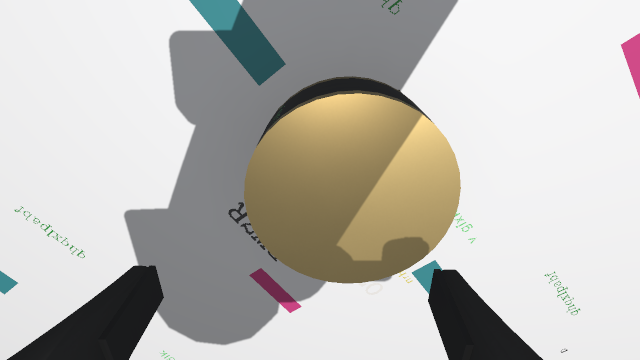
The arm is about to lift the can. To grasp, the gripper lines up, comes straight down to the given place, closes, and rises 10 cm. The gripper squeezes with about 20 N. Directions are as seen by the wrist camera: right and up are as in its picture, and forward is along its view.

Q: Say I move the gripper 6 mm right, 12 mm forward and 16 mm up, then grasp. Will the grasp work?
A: No

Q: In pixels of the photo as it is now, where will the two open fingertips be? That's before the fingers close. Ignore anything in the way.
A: (191, 230) and (436, 232)

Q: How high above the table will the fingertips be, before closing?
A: 43 mm

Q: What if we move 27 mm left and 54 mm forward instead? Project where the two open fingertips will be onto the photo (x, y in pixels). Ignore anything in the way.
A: (156, 249) and (342, 252)

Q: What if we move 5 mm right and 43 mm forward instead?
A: (212, 254) and (411, 256)

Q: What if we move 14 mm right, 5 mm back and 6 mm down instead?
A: (195, 303) and (476, 307)
